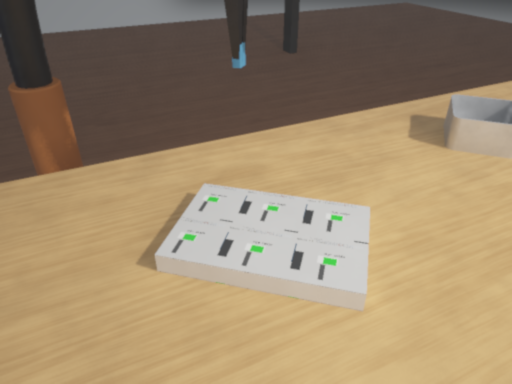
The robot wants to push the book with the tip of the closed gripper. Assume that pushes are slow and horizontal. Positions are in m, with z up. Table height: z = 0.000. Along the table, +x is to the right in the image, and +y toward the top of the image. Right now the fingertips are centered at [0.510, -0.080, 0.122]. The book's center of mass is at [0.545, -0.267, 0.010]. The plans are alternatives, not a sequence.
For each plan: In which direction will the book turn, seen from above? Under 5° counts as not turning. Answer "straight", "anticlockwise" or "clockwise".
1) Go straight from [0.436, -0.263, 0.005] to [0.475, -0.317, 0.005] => anticlockwise
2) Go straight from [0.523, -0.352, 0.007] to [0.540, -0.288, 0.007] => straight
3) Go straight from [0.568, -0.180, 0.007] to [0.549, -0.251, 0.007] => straight
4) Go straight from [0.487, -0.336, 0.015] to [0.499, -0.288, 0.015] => clockwise
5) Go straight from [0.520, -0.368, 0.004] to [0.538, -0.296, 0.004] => straight
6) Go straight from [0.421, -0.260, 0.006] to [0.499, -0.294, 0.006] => anticlockwise
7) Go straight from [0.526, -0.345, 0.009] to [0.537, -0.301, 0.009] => straight
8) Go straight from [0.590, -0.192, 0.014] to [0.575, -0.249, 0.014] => clockwise
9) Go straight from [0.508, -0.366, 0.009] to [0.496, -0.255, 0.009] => clockwise
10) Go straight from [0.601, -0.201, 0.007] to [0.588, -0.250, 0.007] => clockwise
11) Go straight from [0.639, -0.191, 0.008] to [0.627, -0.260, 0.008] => clockwise
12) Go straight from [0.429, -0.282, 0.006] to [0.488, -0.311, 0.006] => anticlockwise
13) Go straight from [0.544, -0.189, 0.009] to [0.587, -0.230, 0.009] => clockwise
